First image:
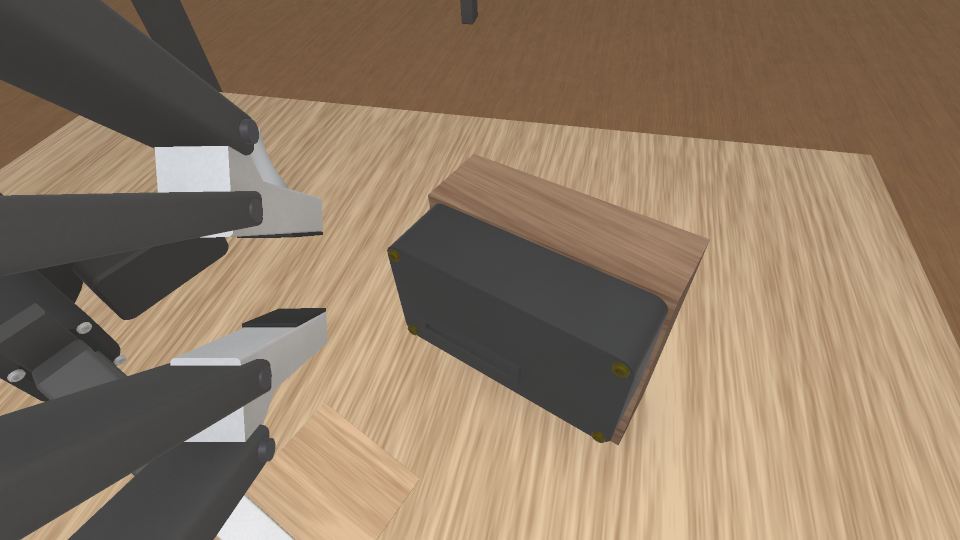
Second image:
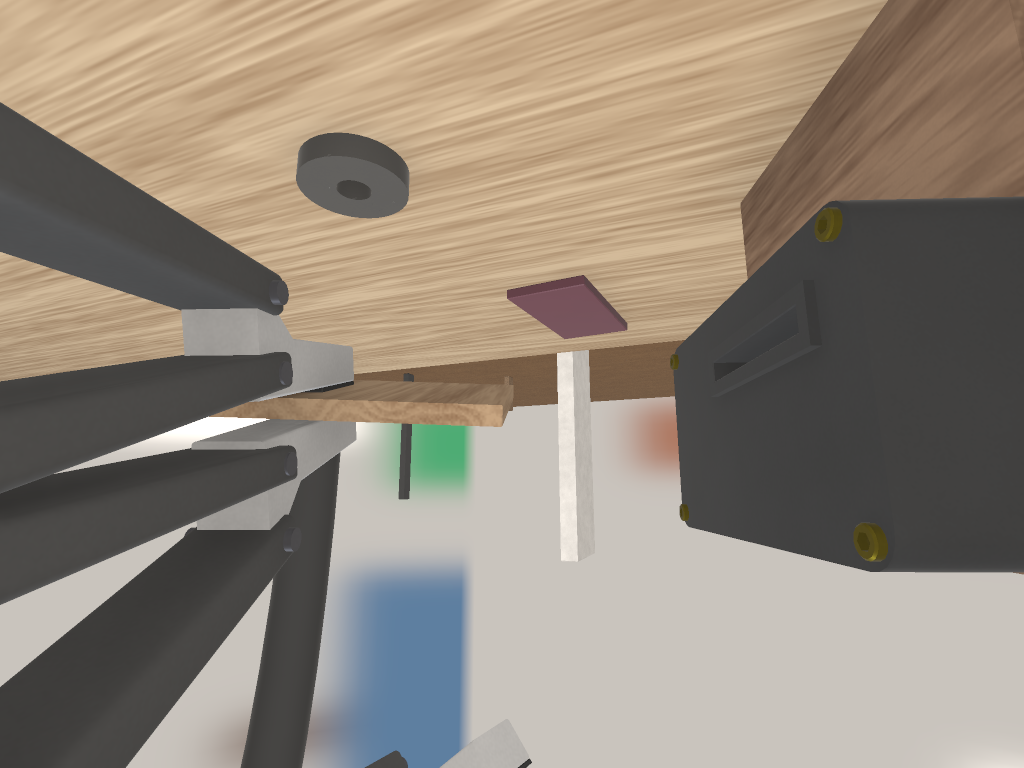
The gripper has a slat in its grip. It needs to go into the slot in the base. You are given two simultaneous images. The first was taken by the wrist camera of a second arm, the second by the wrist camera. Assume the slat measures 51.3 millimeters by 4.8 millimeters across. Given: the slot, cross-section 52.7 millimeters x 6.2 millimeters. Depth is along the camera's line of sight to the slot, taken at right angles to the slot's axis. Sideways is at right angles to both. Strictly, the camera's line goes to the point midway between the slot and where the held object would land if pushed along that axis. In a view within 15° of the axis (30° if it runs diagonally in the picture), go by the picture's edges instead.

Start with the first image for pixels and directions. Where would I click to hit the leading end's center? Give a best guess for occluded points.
[371, 440]

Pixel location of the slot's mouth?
[466, 349]

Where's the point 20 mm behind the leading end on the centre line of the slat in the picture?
[337, 482]

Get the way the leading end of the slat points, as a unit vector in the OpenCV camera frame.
[0.56, -0.66, 0.50]

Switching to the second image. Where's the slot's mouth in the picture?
[747, 350]

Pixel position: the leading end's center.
[509, 402]

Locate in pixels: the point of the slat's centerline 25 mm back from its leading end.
[416, 399]

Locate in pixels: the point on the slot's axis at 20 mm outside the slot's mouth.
[673, 351]

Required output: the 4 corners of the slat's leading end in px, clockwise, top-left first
[513, 384], [513, 399], [502, 427], [502, 405]

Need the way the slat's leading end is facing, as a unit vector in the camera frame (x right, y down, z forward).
[1.00, 0.03, -0.04]

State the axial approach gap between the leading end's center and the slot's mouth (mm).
64.9 mm

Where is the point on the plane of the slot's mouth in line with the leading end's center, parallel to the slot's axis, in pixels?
[755, 400]

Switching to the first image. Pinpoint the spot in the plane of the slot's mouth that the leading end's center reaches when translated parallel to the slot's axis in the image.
[461, 331]

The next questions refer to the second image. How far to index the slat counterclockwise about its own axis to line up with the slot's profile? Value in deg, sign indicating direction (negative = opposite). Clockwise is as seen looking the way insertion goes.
16

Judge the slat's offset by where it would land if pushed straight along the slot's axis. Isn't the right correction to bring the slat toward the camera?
No

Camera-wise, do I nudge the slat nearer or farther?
farther

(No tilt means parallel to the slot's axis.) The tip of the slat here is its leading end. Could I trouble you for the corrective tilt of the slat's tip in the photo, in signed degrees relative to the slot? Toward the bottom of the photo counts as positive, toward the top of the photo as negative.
-2°

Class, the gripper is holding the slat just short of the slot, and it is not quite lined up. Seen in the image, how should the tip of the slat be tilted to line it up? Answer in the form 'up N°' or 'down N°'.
up 2°

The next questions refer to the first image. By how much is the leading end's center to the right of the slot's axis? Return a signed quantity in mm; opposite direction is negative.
-7.5

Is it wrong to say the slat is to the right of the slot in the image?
Yes
